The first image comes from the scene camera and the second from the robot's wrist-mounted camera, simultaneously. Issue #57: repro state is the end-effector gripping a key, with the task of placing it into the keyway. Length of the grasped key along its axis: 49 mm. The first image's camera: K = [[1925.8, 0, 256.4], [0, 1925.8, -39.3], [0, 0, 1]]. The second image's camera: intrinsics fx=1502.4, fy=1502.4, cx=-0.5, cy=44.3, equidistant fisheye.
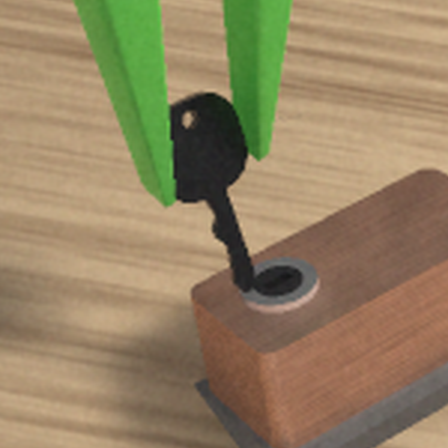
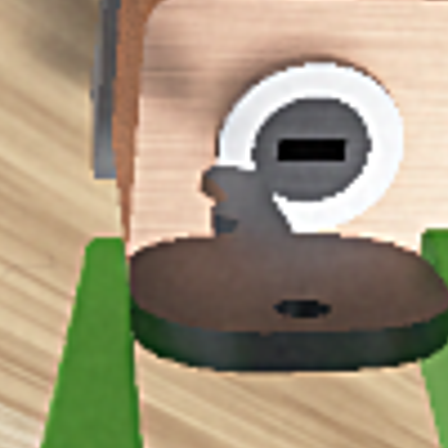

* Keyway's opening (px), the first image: (278,281)
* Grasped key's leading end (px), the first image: (247,291)
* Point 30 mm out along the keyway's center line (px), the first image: (258,175)
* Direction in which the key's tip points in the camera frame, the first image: [0.31, 0.93, 0.22]
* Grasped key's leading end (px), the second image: (222,174)
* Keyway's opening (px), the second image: (311,150)
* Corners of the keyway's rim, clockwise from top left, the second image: (279,138), (347,139), (343,162), (276,161)
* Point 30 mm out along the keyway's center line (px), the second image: (372,325)
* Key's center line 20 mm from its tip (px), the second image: (252,231)
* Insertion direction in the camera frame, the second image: [0.01, -0.42, 0.91]
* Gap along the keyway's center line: 0.3 cm
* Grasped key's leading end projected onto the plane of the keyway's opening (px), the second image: (219,161)
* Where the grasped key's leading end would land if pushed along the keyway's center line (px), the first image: (249,300)
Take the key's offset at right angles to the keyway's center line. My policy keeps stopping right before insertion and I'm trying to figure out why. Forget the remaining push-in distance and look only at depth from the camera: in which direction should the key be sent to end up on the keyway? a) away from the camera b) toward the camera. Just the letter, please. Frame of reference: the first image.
a
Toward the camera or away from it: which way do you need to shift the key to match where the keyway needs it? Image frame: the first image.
Away
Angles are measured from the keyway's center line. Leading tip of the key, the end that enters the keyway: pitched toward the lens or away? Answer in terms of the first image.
Toward the lens
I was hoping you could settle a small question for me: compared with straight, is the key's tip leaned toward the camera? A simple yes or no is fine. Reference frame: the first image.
Yes
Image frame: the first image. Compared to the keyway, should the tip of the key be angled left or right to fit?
Left.
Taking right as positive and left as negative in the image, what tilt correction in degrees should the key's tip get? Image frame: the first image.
-8°
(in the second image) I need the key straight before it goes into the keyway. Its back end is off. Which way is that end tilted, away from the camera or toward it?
Toward the camera.
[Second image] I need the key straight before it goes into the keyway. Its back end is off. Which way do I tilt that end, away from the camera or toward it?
Away from the camera.
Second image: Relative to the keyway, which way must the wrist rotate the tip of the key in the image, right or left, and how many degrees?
Right, 5 degrees
